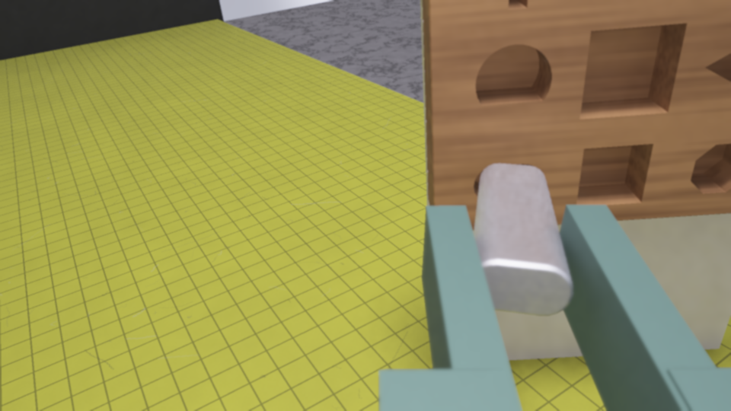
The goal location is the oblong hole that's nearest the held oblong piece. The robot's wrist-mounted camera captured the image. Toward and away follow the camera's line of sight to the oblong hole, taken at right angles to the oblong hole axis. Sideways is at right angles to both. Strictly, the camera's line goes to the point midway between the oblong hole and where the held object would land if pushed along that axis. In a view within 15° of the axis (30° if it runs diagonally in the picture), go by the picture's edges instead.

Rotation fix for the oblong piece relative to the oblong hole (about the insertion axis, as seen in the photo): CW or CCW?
CCW
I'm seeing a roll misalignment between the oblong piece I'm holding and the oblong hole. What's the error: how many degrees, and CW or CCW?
4° CW
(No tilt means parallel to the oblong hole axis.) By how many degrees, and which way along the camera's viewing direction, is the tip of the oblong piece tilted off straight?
14° away from the camera
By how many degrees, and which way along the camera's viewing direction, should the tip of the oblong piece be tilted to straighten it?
14° toward the camera
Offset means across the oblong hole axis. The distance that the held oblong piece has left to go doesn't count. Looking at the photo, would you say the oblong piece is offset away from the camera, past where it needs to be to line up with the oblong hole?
No
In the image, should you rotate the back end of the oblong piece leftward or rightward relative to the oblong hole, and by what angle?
Rightward, 7°
